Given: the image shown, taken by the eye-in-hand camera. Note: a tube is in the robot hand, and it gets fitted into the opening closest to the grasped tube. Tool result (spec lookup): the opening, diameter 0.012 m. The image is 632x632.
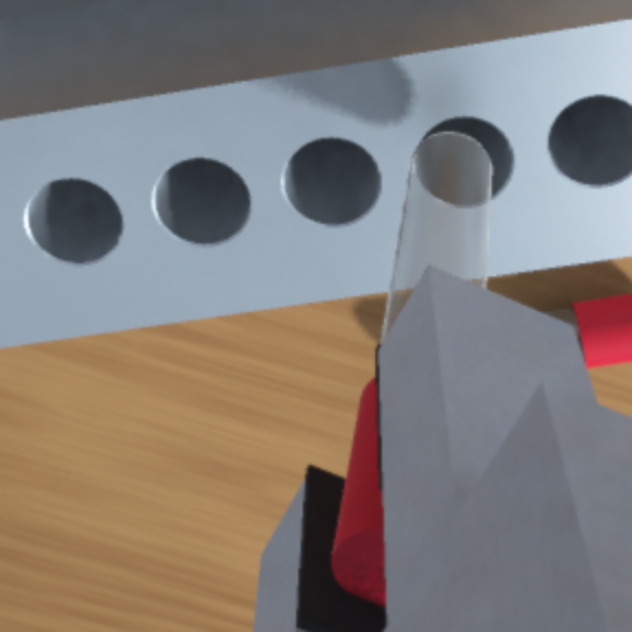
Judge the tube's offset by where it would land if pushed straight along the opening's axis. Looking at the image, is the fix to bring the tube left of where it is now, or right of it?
The fix is to bring it right.

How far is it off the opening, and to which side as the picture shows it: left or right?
1.4 mm to the left

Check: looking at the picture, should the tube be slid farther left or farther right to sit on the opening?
Farther right

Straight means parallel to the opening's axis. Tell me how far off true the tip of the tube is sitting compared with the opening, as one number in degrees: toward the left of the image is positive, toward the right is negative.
-10°

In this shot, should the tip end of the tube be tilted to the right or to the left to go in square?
It should be tilted to the left.

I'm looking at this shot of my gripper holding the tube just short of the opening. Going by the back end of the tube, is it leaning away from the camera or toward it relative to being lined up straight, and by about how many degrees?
Away from the camera, 12°

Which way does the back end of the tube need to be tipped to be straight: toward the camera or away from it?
The back end needs to be tipped toward the camera.

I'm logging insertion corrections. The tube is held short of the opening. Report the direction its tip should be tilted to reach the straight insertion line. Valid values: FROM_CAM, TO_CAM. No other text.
FROM_CAM

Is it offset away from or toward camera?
Toward

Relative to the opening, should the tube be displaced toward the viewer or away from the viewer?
Away from the viewer
